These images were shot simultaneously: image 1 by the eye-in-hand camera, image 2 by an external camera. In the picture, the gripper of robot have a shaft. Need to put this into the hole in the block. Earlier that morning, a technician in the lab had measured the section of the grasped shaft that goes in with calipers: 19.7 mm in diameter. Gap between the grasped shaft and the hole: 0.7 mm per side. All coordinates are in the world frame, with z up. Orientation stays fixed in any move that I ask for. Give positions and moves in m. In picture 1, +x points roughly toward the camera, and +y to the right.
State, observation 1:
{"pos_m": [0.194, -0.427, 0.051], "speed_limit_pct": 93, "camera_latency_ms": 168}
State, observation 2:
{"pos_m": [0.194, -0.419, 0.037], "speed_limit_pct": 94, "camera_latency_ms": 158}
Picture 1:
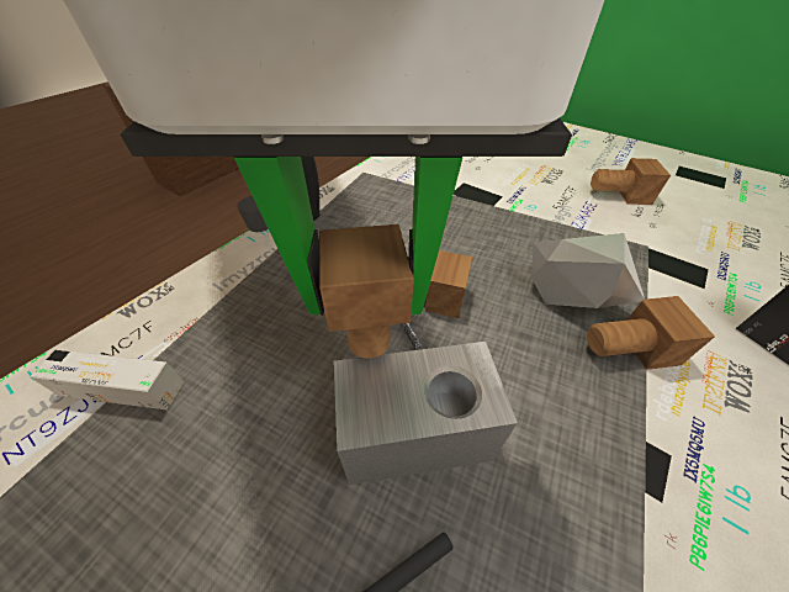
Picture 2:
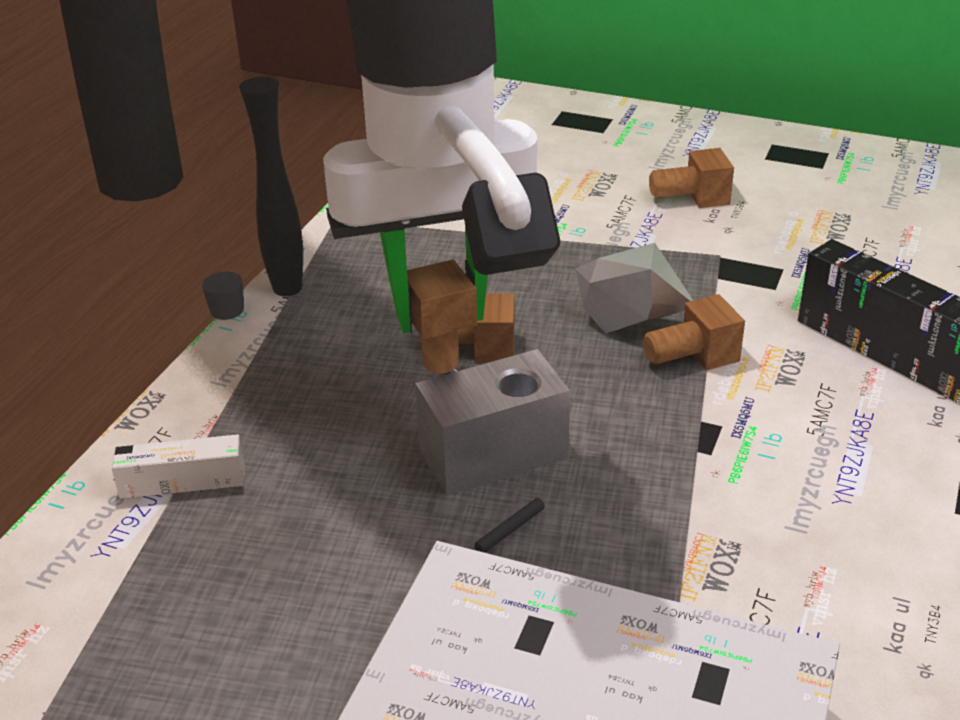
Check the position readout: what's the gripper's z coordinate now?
0.037 m
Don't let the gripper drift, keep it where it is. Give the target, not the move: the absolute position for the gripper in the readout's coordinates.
[0.194, -0.419, 0.037]
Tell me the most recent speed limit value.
94%
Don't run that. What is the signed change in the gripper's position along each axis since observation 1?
[0.000, 0.008, -0.014]
